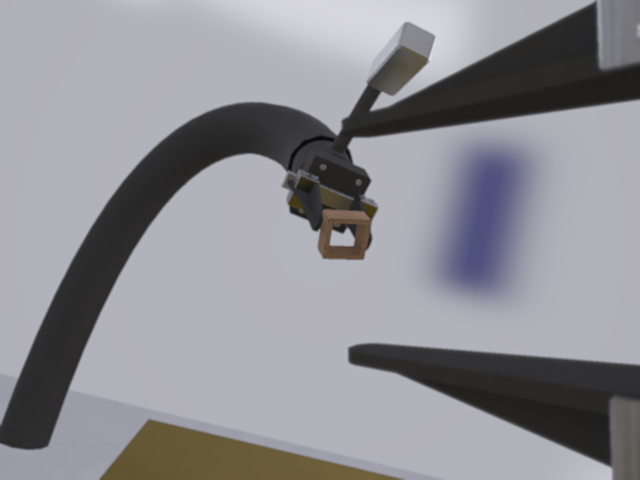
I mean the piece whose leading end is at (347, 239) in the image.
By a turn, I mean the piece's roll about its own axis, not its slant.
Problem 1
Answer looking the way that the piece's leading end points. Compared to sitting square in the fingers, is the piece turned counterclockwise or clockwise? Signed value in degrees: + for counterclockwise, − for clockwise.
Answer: -17

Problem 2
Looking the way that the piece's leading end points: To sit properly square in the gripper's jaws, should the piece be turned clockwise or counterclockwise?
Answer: counterclockwise

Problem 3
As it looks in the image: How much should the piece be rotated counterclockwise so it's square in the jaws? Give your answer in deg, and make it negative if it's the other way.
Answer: -17

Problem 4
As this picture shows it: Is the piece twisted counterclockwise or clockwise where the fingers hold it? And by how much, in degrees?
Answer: counterclockwise, 17°
